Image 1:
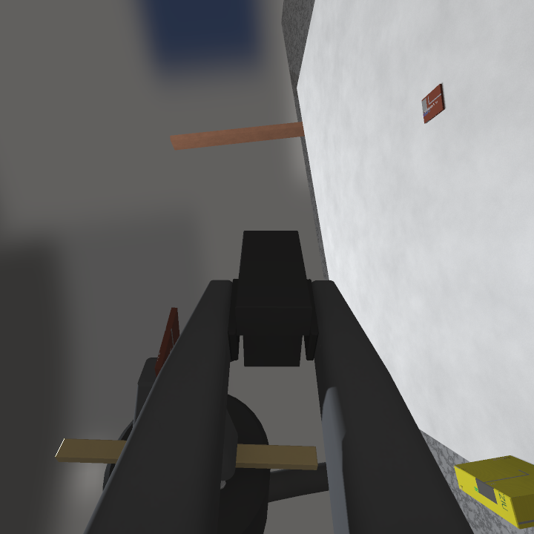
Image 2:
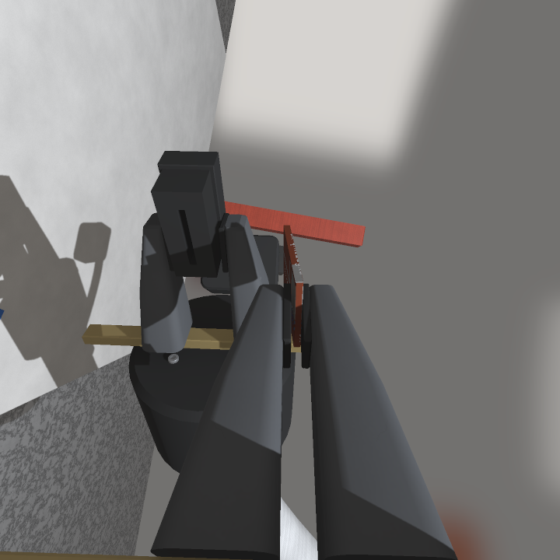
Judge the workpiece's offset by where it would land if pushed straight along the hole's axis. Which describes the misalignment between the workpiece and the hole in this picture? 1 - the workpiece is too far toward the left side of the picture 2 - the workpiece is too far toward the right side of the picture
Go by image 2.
2

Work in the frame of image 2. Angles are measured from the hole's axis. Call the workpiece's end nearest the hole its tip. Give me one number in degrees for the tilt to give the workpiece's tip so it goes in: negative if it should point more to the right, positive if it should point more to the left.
-5°

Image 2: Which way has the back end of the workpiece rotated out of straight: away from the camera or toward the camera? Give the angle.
Toward the camera, 12°

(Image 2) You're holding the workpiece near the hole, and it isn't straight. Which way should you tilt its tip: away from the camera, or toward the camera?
toward

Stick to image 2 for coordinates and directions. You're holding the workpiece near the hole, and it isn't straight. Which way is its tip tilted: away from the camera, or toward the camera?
away
